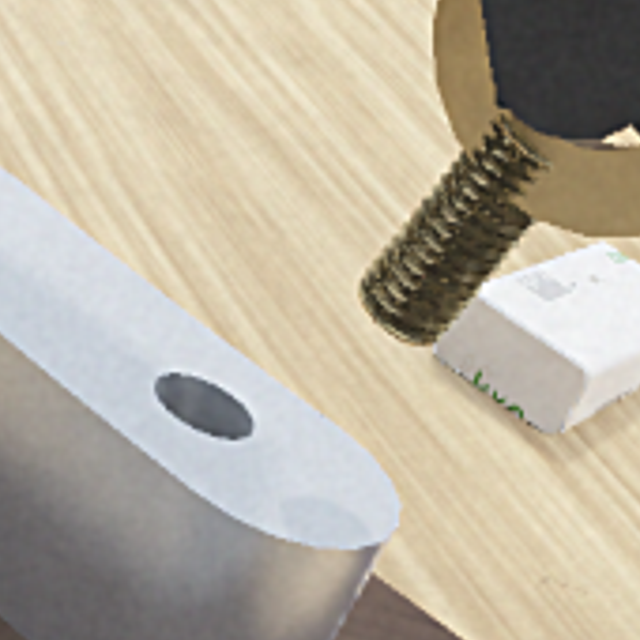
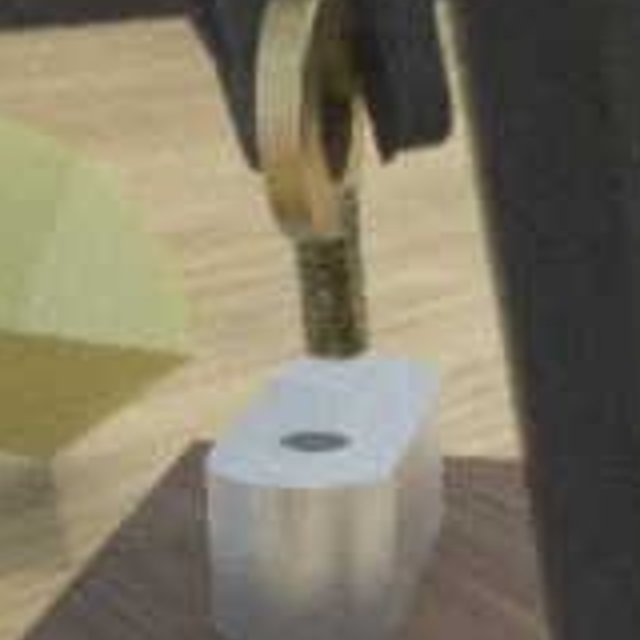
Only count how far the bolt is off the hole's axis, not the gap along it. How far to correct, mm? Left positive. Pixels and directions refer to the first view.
7 mm
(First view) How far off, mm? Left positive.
-7 mm
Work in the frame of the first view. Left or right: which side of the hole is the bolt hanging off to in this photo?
right
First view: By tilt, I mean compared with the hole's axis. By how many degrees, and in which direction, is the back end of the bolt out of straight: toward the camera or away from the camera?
6°, toward the camera
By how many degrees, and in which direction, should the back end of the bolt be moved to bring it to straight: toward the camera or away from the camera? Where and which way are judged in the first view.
6°, away from the camera
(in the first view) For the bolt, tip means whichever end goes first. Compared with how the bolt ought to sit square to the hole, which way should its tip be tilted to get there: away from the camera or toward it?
Toward it
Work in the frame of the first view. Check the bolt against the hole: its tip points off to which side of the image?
Left
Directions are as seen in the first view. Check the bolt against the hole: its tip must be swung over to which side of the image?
Right
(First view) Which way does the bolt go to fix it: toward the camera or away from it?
Toward the camera, 1 mm.
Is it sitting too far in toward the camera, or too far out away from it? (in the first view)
Too far out away from it
